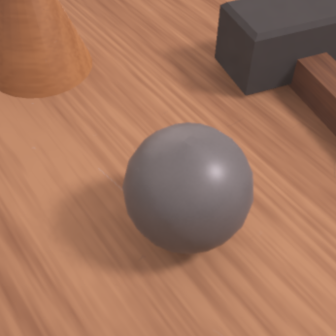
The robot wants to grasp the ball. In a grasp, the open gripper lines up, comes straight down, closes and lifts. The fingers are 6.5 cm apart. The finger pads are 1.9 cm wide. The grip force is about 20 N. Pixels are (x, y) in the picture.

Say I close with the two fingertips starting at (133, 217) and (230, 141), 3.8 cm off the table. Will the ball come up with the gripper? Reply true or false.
true
